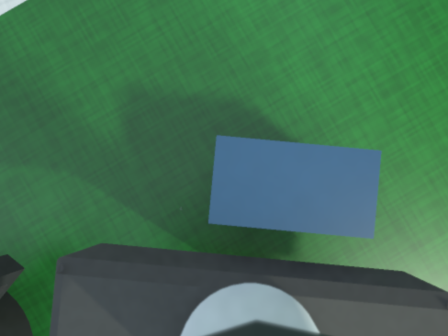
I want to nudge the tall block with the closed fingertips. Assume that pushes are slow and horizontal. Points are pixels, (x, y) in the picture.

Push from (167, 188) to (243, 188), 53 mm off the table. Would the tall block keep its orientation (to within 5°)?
Yes.
